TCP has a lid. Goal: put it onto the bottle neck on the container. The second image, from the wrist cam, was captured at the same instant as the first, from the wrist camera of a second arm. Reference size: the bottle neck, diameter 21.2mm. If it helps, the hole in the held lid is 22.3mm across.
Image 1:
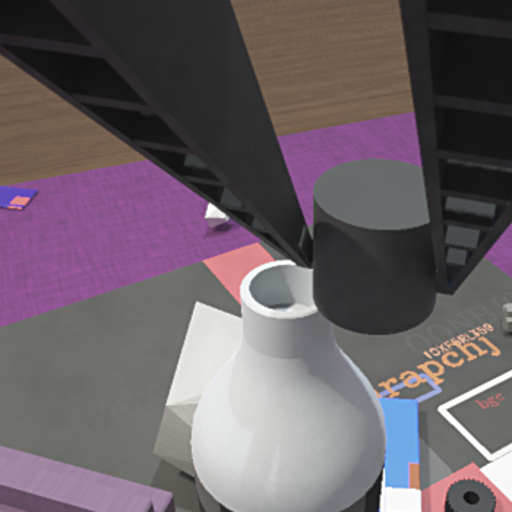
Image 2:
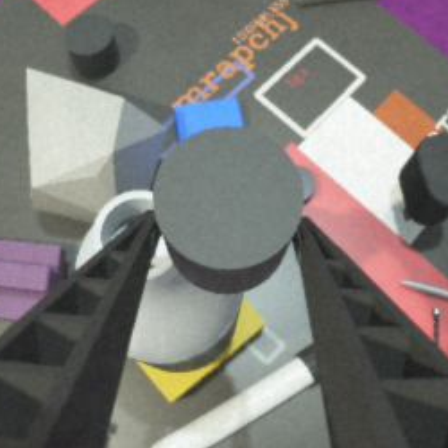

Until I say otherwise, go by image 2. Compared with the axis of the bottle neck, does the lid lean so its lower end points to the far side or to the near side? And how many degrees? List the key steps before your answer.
If it were straight, the lid would be seen about 15° from end-on
It's seen about 15° from end-on
Its upper end leans 15 - 15 = 0°
=> 0 degrees
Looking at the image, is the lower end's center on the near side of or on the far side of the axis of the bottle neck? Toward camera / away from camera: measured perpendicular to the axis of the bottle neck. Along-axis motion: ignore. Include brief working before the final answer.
Image 2: lower end at (226, 233), bottle neck at (138, 234)
Image 1: lower end at (374, 295), bottle neck at (287, 286)
Let g be the gap along the axis, d the offset away from image 2's camera, and s the offset to the right in image 2
s ≈ 19.4 mm
In image 2 it looks -8.6 mm out along the axis: 0.3 g + 0.93 d - 0.23 s = -8.6
In image 1 it looks -2.1 mm out along the axis: 0.79 g + 0.61 d - 0.03 s = -2.1
Solving: g = 2.0 mm, d = -5.1 mm
=> Near side
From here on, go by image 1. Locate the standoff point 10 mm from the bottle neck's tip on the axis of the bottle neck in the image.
(286, 250)
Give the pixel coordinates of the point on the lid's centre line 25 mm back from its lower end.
(381, 197)
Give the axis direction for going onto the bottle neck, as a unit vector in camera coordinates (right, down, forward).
[-0.03, 0.77, 0.63]
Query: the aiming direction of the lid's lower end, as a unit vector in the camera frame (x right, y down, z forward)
[-0.03, 0.77, 0.63]
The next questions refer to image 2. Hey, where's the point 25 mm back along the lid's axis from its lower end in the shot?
(228, 196)
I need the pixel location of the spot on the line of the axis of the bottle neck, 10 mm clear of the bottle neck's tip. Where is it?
(131, 221)
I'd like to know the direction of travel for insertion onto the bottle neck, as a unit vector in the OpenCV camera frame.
[-0.02, 0.35, 0.94]
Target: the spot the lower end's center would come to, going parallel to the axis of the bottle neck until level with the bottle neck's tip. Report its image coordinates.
(226, 236)
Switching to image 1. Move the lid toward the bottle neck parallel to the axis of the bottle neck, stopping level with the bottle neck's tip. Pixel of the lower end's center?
(373, 302)
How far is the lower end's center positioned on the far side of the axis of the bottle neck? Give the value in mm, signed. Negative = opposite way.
-4.6
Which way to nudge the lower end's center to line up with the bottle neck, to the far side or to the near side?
Far side
